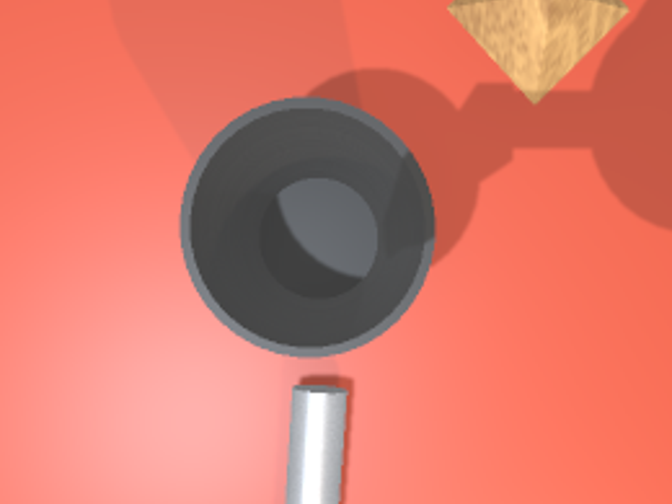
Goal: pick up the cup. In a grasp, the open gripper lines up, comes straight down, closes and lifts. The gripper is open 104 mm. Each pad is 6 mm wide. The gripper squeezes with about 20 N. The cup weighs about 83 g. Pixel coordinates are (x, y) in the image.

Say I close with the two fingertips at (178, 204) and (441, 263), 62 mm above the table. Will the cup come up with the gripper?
Yes
